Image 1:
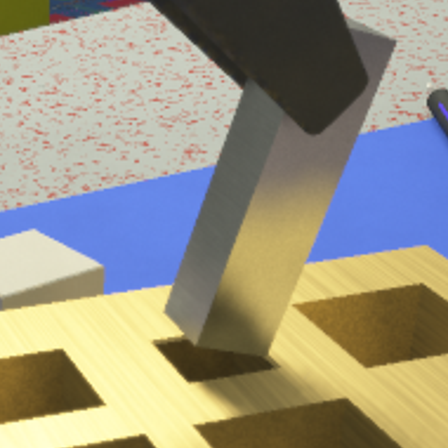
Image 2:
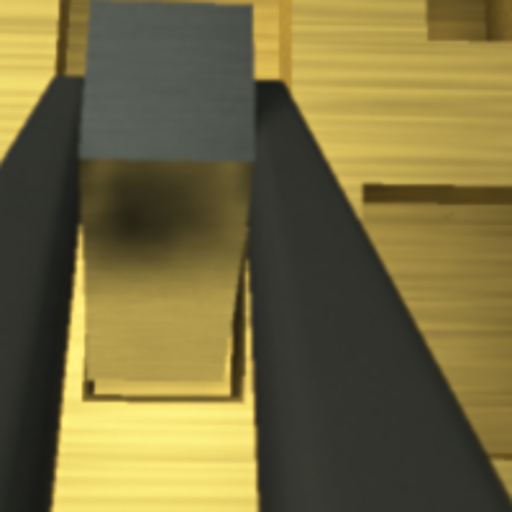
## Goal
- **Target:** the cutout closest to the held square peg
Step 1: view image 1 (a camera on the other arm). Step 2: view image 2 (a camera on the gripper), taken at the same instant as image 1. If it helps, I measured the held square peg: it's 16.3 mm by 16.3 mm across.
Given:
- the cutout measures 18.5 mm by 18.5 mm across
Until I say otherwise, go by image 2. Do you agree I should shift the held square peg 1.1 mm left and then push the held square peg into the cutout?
Not yet. That move goes the wrong way. Swing the held square peg's rear end 18° down in the image, pivoting on its leading end. Shift the held square peg 1.1 mm right. Then slide it straight in.
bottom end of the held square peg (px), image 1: [214, 334]
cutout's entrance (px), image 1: [214, 353]
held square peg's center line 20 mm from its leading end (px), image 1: [251, 238]
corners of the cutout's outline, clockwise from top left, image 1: [153, 341], [236, 327], [277, 366], [190, 381]
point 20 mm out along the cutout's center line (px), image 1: [222, 258]
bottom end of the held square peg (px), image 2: [157, 310]
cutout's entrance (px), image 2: [166, 313]
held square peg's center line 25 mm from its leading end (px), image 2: [161, 227]
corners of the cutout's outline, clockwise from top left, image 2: [95, 232], [241, 235], [239, 397], [87, 395]
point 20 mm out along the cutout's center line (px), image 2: [167, 306]
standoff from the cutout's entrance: 3.8 mm
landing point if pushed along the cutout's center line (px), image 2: [157, 312]
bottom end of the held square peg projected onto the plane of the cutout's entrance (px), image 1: [212, 351]
